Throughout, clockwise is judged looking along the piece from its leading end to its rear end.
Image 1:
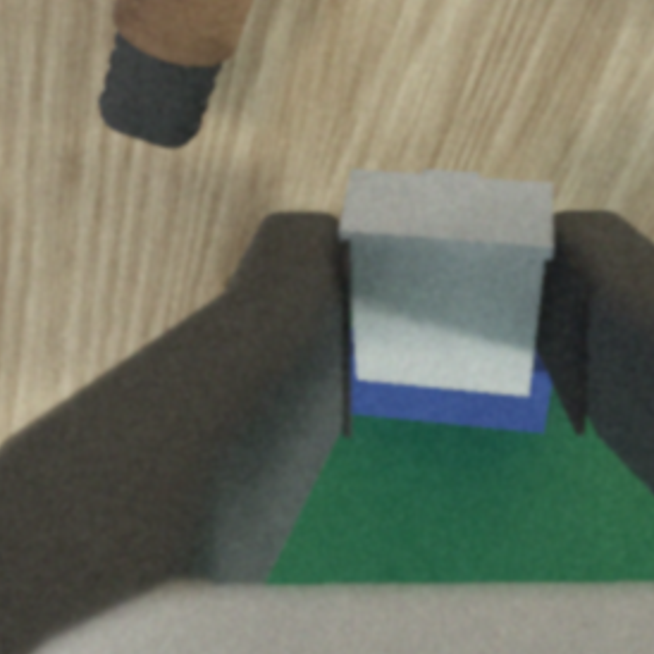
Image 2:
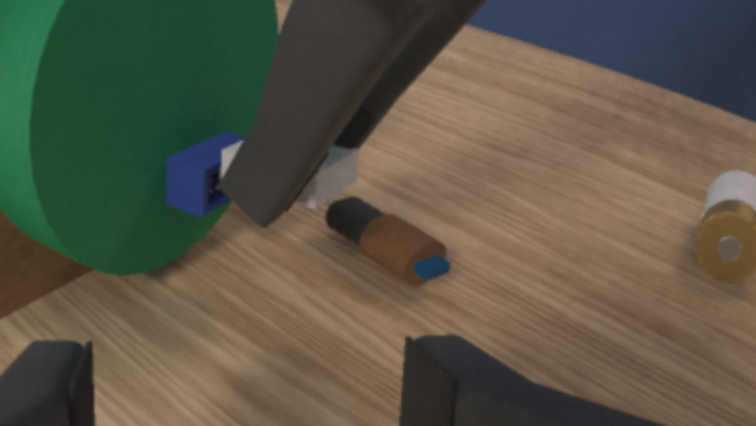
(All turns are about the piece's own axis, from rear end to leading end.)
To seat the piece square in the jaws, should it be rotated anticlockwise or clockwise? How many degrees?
8 degrees clockwise
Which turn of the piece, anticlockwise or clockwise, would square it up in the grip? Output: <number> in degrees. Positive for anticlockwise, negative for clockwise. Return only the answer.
-8
